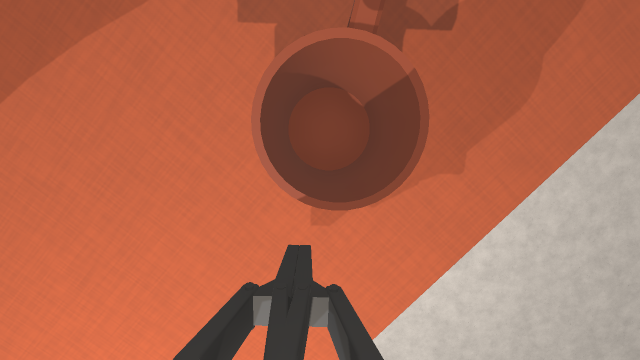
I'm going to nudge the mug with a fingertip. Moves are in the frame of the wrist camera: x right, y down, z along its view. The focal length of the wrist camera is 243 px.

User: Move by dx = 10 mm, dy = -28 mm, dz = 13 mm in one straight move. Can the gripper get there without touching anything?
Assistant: Yes
